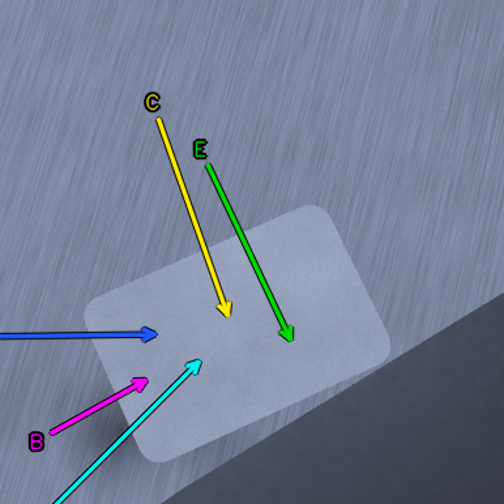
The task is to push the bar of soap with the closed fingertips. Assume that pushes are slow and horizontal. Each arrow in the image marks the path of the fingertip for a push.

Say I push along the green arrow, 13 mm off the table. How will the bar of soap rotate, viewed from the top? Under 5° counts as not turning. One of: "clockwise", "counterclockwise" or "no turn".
clockwise
